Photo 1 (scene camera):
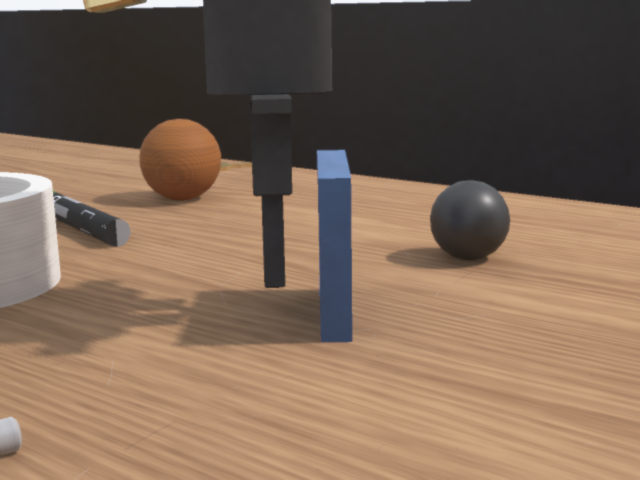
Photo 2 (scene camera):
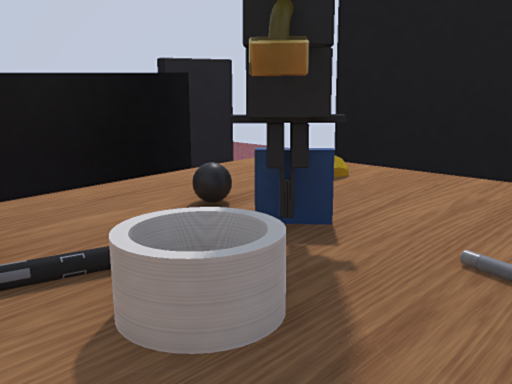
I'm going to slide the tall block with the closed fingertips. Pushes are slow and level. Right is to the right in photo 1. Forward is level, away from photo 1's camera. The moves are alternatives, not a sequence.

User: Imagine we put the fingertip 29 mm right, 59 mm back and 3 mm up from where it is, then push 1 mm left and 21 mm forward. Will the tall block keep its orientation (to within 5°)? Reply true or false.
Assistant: true

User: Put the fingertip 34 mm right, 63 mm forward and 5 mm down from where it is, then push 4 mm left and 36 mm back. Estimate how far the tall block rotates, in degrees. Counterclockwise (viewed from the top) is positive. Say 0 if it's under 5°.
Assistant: 0

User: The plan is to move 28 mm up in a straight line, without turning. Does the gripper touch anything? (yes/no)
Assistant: no

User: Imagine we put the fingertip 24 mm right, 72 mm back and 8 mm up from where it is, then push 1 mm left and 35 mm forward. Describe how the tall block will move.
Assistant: It slides along with almost no turn.

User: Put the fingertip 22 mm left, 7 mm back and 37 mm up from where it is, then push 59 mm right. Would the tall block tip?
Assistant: Yes

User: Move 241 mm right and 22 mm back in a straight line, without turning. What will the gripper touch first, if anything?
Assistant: The tall block

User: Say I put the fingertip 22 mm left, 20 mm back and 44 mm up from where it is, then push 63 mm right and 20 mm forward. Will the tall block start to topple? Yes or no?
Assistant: Yes

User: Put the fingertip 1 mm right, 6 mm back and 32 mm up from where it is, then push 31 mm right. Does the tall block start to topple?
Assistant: Yes

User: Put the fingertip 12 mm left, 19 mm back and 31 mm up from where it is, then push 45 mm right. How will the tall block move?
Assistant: It starts to tip over.

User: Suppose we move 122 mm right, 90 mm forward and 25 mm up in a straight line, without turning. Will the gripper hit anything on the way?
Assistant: Yes.
